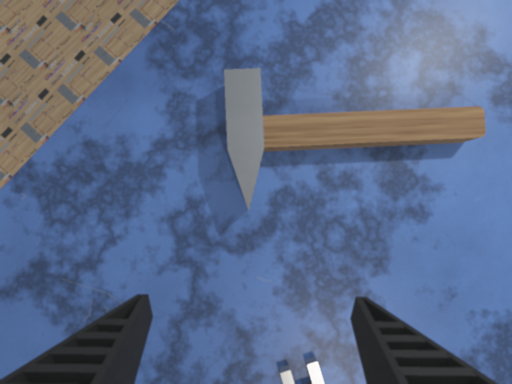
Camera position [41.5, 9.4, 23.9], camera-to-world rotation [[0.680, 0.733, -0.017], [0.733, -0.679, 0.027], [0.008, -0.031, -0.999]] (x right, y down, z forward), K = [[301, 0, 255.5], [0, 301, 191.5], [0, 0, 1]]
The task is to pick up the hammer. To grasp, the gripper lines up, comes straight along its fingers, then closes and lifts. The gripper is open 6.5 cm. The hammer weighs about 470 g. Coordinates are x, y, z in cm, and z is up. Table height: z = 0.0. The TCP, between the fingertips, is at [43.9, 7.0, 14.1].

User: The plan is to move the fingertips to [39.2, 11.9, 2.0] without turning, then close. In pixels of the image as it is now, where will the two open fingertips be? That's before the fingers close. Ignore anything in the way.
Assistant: [213, 154] and [301, 155]

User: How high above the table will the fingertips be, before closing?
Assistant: 2.0 cm

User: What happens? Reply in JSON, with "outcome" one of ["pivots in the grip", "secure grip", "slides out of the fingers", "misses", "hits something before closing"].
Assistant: {"outcome": "secure grip"}
